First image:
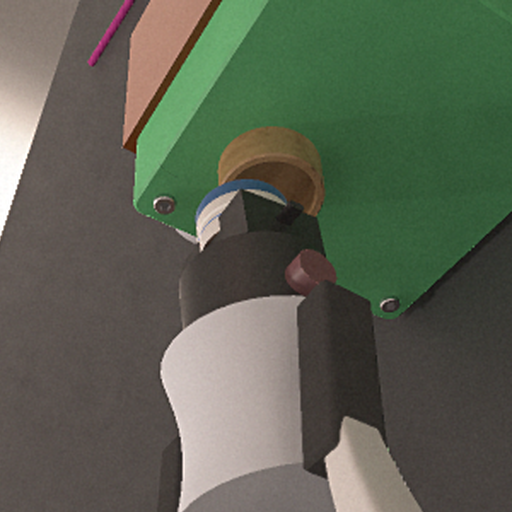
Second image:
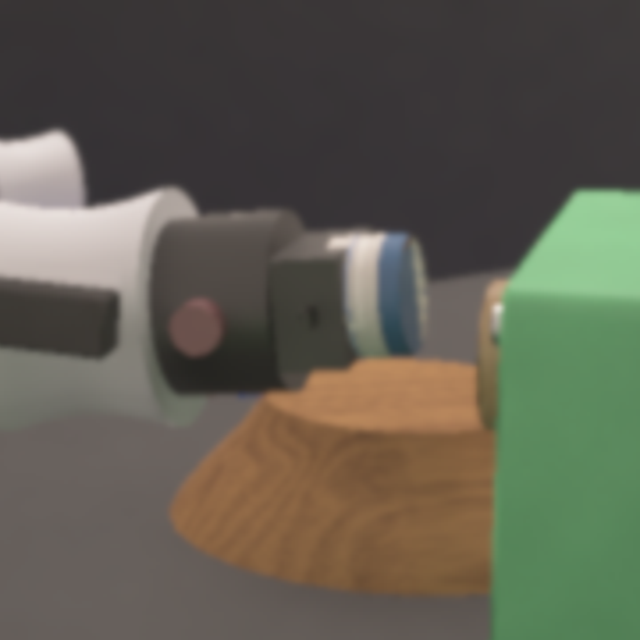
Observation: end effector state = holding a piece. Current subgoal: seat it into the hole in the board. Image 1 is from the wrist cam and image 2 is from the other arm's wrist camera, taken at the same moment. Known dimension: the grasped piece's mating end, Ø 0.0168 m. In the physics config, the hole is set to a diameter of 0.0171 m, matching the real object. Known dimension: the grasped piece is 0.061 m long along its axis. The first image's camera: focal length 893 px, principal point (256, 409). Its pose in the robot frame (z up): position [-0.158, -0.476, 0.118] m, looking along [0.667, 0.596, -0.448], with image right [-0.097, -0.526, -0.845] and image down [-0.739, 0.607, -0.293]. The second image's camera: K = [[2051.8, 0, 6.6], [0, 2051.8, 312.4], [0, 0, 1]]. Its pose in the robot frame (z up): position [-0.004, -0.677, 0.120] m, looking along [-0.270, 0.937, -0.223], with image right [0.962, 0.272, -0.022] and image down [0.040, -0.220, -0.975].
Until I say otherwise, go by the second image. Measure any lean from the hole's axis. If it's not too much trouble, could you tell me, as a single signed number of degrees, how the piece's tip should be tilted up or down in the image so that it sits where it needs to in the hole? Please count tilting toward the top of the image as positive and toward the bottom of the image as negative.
-6.3°
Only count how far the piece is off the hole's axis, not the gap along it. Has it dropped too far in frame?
No
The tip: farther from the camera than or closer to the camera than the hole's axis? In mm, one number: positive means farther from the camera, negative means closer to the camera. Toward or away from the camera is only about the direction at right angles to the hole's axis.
-3.1
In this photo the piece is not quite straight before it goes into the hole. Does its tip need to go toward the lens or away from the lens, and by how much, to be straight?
Away from the lens, 2.5°
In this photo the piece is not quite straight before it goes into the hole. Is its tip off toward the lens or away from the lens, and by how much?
Toward the lens, 2.5°
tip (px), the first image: (241, 213)
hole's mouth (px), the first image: (271, 198)
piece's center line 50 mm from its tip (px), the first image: (282, 454)
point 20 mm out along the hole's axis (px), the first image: (277, 272)
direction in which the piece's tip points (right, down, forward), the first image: [-0.13, -0.84, 0.53]
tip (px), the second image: (412, 295)
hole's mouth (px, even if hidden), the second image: (488, 354)
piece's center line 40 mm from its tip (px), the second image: (136, 309)
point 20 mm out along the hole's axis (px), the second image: (342, 344)
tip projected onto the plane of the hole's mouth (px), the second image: (488, 299)
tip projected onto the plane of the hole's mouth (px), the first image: (240, 176)
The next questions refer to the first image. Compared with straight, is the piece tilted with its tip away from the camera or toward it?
It's tilted with its tip toward the camera.
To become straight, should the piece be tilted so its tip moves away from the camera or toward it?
It should be tilted so its tip moves away from the camera.
